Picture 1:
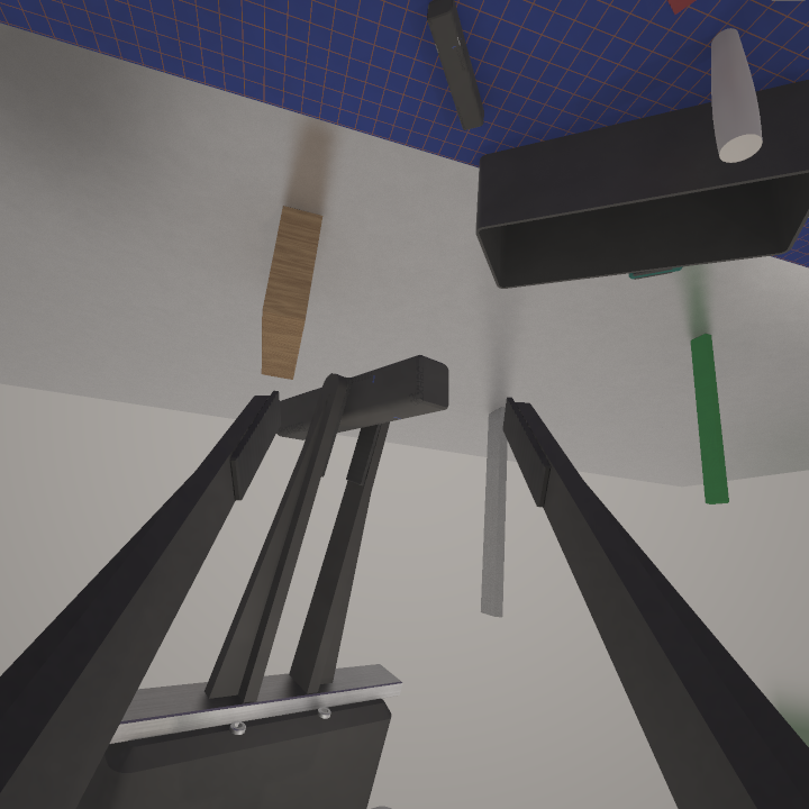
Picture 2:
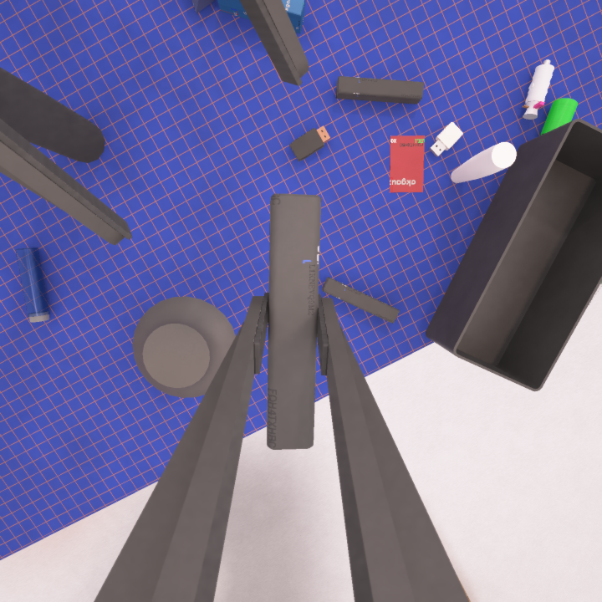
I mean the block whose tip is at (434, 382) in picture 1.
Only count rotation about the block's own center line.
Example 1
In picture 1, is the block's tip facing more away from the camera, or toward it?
Toward
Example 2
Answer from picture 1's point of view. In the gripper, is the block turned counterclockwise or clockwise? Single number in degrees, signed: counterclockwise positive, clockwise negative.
5
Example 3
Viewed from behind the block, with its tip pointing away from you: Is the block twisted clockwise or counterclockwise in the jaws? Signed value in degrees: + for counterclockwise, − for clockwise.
-5
